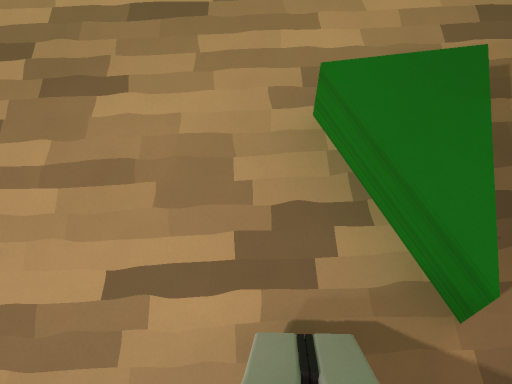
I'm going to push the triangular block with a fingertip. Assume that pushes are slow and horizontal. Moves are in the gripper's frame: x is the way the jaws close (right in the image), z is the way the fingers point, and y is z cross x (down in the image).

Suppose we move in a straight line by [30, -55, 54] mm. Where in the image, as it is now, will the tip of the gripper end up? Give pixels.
[394, 104]

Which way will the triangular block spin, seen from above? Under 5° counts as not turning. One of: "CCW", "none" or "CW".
CW

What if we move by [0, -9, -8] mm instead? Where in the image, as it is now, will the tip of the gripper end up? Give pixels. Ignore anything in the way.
[307, 348]

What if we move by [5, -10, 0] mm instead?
[327, 326]
